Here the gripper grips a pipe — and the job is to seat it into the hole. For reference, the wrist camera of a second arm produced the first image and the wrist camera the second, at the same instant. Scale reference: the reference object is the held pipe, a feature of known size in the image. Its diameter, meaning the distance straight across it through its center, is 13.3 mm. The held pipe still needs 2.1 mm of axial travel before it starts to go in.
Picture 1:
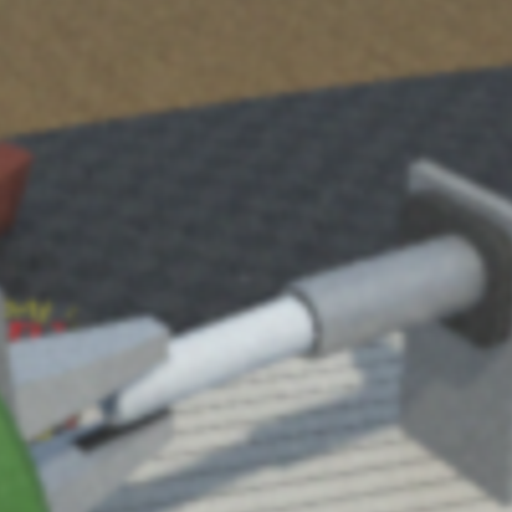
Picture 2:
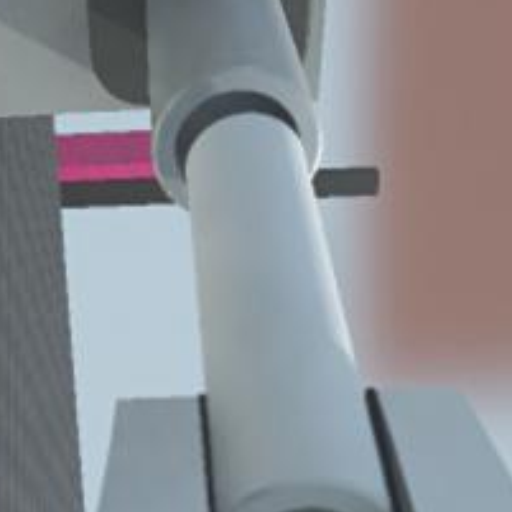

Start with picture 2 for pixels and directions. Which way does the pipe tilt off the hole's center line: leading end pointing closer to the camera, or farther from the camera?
closer
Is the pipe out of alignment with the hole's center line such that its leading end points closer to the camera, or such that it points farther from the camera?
closer
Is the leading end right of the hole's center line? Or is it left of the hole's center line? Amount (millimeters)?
right, 1 mm
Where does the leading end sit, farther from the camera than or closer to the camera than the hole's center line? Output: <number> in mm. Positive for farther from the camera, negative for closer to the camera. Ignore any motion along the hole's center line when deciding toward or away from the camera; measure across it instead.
1
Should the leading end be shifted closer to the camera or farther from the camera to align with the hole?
closer
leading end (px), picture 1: (295, 324)
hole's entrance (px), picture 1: (300, 323)
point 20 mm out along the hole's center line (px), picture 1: (229, 346)
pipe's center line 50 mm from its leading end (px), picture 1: (117, 394)
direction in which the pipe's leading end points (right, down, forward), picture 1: [0.79, -0.35, 0.50]
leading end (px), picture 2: (244, 167)
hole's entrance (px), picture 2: (237, 150)
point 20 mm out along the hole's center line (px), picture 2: (253, 241)
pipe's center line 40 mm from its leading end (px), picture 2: (285, 419)
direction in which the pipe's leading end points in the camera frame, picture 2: [0.01, -0.70, 0.72]
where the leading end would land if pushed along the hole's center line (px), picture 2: (243, 158)
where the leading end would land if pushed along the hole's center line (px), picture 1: (303, 322)
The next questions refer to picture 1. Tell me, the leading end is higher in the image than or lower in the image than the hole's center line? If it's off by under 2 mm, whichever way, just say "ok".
ok
